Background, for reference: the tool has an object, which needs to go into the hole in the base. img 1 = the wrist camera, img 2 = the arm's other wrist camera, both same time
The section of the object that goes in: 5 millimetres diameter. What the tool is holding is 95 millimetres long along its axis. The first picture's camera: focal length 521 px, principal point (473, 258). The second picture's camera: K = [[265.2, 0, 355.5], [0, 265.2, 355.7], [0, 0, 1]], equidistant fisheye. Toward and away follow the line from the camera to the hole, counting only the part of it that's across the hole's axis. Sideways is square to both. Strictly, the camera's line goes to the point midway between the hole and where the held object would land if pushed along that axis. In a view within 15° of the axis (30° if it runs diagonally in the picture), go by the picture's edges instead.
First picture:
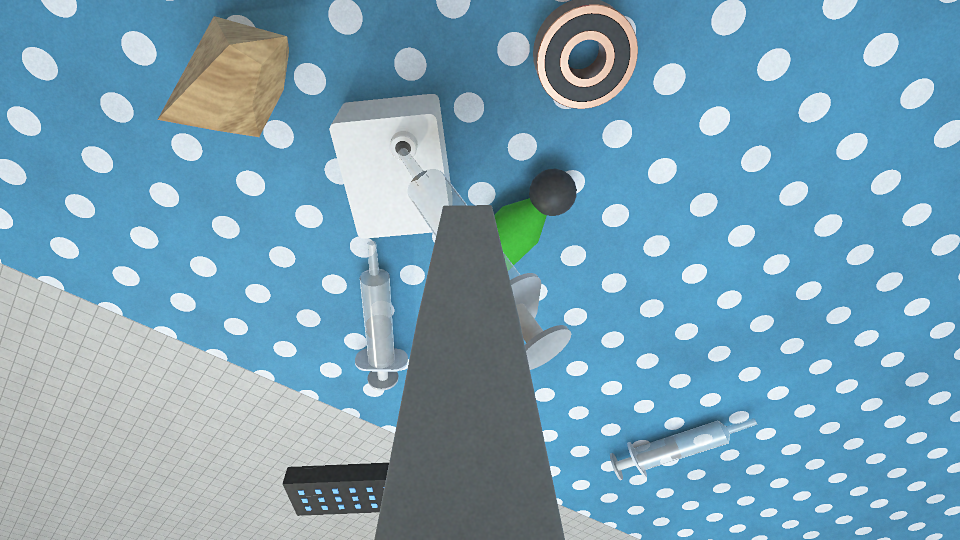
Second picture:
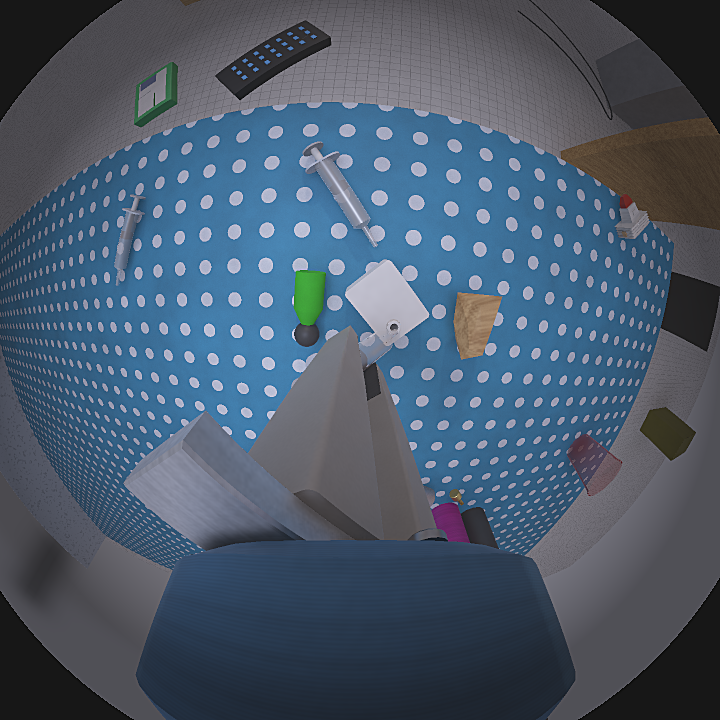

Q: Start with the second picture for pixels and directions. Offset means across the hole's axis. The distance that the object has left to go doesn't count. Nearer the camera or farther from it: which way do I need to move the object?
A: Nearer the camera.
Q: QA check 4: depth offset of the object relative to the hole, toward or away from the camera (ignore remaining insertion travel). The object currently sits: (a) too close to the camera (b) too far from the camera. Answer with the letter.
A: b
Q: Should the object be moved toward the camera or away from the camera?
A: toward the camera
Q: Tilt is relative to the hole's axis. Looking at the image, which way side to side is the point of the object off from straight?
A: Right
